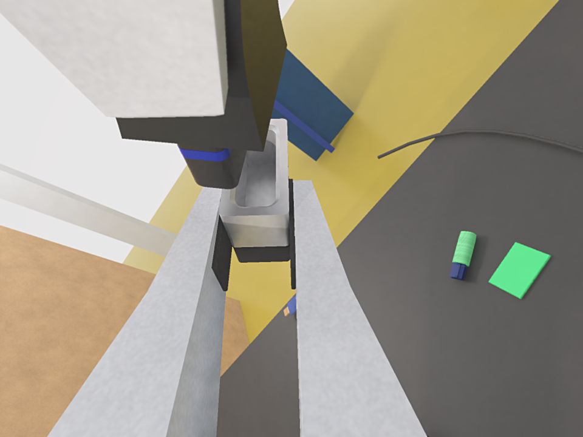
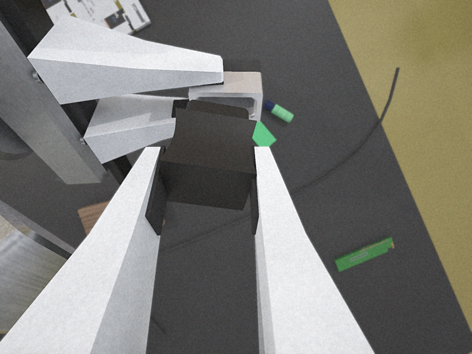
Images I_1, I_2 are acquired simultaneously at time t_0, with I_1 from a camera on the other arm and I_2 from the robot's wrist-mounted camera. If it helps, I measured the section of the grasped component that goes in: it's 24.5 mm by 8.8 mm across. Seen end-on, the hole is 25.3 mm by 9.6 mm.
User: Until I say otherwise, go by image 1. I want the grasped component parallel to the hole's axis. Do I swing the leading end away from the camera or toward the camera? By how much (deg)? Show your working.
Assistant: If it were straight, the grasped component would be seen about 46° from end-on
It's seen about 44° from end-on
Its tail end leans 46 - 44 = 2° toward the camera, so its leading end points away from the camera
So: 2° toward

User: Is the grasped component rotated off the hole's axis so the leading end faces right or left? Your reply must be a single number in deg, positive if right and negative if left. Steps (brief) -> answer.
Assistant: Leading end at (229, 144)
10 mm back along its center line: (219, 108)
If it were straight, that would be at (219, 106)
The difference has a component of 0.5 px left
At about 5.3 px/mm, that's 0.5 / 5.3 = 0.1 mm
Its tail end leans asin(0.1 / 10) = 1° that way, so its leading end points right
So: 1

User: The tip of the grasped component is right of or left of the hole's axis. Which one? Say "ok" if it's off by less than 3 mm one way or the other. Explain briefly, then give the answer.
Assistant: Leading end at (229, 144), hole at (256, 162)
Gap along the axis ≈ 8.8 mm
Pushed straight in, it lands at (236, 171)
Its miss has a component of 21.6 px left
Scale that way ≈ 4.07 px/mm
Offset = 21.6 / 4.07 = 5.3 mm
So: Left

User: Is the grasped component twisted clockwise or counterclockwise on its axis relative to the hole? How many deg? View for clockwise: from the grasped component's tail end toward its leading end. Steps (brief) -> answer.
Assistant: Across its leading end, its midline runs from (210, 143) to (248, 146)
Matched to the hole, that would run from (210, 145) to (248, 144)
So it's rolled about 9° clockwise
So: 9° clockwise

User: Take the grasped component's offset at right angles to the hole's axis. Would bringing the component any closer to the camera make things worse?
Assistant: Yes

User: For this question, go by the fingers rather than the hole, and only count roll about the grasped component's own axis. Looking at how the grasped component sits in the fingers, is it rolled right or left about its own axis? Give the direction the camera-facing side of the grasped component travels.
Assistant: Left
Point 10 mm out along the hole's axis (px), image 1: (251, 131)
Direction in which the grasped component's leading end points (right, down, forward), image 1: [0.01, 0.48, 0.88]
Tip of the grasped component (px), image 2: (218, 112)
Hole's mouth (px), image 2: (226, 107)
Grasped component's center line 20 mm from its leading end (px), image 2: (212, 148)
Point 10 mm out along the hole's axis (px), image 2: (225, 123)
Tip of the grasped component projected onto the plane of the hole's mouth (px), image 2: (219, 98)

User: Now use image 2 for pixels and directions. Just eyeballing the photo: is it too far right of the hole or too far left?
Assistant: It's too far left.

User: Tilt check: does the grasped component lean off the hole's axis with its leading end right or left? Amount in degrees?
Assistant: 3° right

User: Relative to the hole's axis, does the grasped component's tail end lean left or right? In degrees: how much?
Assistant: 3° left
